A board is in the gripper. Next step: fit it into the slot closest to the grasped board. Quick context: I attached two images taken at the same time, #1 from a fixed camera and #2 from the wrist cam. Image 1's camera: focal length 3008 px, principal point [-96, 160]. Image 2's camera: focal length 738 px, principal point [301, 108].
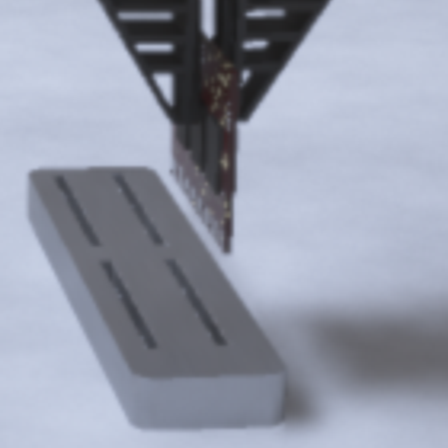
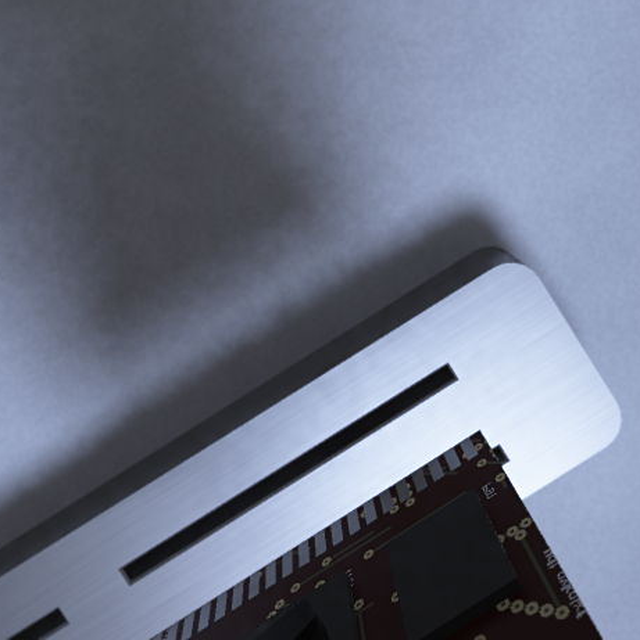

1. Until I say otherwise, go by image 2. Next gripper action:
It's lined up and straight, so push it straight in.
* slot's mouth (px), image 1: [196, 300]
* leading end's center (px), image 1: [199, 212]
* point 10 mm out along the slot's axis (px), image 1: [197, 249]
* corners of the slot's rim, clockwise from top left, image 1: [165, 259], [176, 259], [229, 344], [218, 345]
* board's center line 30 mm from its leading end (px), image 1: [205, 55]
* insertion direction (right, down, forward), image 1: [0.00, 0.96, 0.28]
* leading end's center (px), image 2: [287, 559]
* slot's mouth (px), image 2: [288, 474]
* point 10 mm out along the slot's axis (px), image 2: [288, 520]
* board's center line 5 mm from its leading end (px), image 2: [287, 591]
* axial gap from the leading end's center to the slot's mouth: 17.2 mm
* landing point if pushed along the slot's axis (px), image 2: [287, 473]
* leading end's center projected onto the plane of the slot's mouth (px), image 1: [197, 300]
